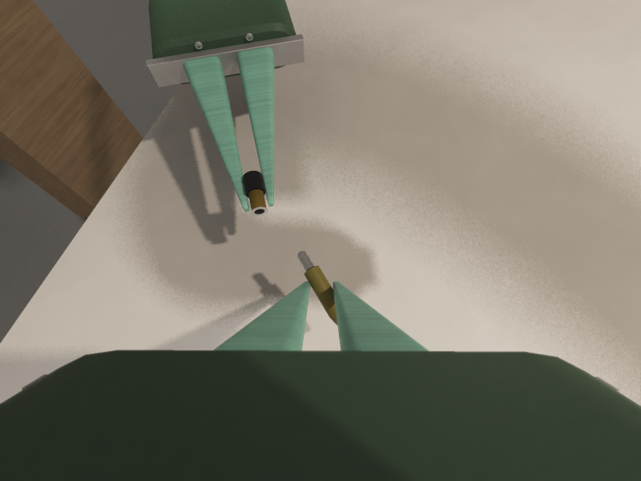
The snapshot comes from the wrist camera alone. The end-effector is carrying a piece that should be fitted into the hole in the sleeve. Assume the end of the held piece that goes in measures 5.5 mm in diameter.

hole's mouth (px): (259, 211)
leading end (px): (300, 252)
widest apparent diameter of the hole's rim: 10 px
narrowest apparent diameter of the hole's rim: 5 px
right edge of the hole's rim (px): (264, 210)
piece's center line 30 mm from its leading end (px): (330, 301)
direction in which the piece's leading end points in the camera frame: [-0.51, -0.83, 0.22]
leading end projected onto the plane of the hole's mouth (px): (289, 204)
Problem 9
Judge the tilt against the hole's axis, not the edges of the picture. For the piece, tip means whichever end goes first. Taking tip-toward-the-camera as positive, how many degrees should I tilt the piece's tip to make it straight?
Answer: -7 degrees
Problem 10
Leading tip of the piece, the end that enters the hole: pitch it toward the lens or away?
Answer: Away
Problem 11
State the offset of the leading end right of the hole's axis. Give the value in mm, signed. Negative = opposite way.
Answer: +16.9
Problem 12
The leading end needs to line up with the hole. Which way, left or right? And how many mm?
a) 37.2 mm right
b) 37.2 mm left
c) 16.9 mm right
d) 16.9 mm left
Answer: d
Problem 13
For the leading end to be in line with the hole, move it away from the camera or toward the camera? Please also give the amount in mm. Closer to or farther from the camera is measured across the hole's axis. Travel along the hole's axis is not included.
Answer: away, 1.2 mm
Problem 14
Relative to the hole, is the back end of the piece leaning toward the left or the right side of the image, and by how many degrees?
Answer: Toward the right side, 17 degrees
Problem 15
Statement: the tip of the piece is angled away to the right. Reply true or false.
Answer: false
